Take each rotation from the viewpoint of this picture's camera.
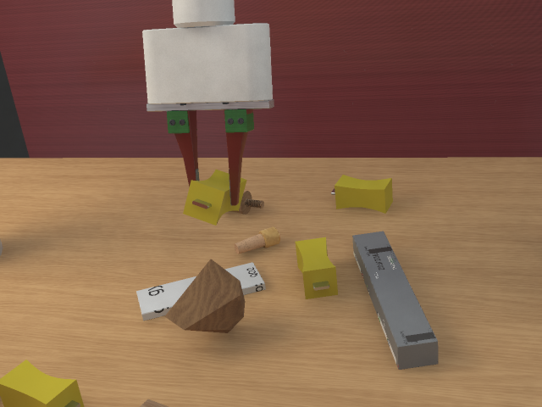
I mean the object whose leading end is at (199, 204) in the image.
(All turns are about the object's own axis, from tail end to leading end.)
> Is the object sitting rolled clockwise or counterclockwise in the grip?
clockwise
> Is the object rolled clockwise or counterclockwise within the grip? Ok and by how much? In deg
clockwise, 18.4 deg
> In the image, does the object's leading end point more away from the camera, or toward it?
toward
